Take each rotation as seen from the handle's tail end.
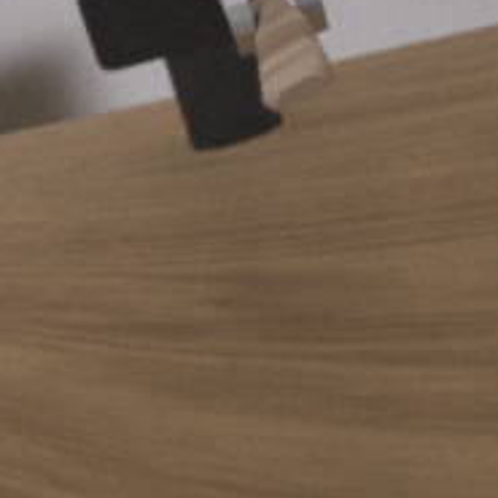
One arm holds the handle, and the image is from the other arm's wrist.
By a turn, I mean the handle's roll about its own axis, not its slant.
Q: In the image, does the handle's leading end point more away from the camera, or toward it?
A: Toward

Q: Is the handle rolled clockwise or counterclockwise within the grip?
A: Clockwise

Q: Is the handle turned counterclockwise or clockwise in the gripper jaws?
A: Clockwise
